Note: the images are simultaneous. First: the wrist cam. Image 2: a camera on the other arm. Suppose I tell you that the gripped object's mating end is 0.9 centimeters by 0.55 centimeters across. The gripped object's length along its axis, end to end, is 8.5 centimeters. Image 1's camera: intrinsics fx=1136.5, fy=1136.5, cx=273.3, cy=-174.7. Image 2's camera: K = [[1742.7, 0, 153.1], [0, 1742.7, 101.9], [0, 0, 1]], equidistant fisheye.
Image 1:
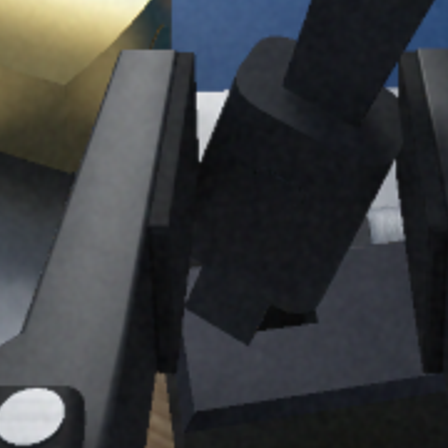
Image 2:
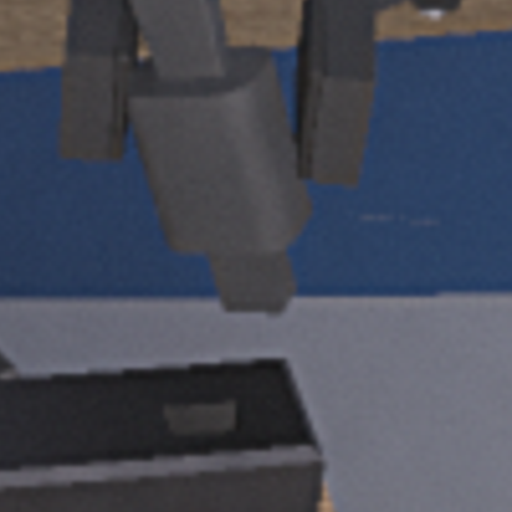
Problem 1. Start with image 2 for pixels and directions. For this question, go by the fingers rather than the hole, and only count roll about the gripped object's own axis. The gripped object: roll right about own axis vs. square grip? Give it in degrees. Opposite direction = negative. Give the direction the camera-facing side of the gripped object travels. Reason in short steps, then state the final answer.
Across its tip, its midline runs from (233,301) to (289,302)
Square in the fingers, that would run from (230,307) to (291,296)
So it's rolled about 21° left
Final answer: -21
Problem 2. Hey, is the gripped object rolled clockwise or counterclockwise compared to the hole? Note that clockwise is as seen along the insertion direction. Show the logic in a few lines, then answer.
Across its tip, its midline runs from (233,301) to (289,302)
Matched to the hole, that would run from (231,311) to (290,292)
So it's rolled about 34° clockwise
Final answer: Clockwise
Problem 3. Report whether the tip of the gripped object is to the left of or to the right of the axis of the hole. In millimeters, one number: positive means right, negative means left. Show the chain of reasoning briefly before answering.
Tip at (260,302), hole at (203,418)
Gap along the axis ≈ 12.6 mm
Pushed straight in, it lands at (256,376)
Its miss has a component of 51.2 px right
Scale that way ≈ 7.17 px/mm
Offset = 51.2 / 7.17 = 7.1 mm
Final answer: 7.1
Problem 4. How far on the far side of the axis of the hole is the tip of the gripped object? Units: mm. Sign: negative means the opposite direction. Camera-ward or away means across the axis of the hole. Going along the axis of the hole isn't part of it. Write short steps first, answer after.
Image 2: tip at (260,302), hole at (203,418)
Image 1: tip at (224,311), hole at (278,307)
Let g be the gap along the axis, d the offset away from image 2's camera, and s the offset to the right in image 2
s ≈ 7.1 mm
In image 2 it looks 16.4 mm out along the axis: 0.8 g + 0.6 d - 0.01 s = 16.4
In image 1 it looks -1.0 mm out along the axis: 0.61 g - 0.79 d - 0.05 s = -1.0
Solving: g = 12.7 mm, d = 10.6 mm
Final answer: 10.6
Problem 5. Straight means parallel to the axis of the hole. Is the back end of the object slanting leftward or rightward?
It slants leftward.
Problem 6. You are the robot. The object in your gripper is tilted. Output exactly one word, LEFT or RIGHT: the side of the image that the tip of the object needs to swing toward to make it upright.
LEFT
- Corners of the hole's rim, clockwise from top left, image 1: (238,292), (308,283), (318,322), (246,333)
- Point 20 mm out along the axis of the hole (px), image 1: (286,204)
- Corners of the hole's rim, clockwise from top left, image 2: (164,408), (235,402), (244,429), (171,435)
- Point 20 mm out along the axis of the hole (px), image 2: (207,296)
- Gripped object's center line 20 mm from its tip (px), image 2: (226,179)
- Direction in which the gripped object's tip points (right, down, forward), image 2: [0.26, 0.87, 0.43]
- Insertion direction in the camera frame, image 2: [-0.01, 0.90, 0.44]
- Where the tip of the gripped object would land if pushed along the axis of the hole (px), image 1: (221,376)
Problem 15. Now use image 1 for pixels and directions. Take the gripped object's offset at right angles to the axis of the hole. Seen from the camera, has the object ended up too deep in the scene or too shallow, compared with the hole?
Too shallow
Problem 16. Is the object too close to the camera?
Yes.
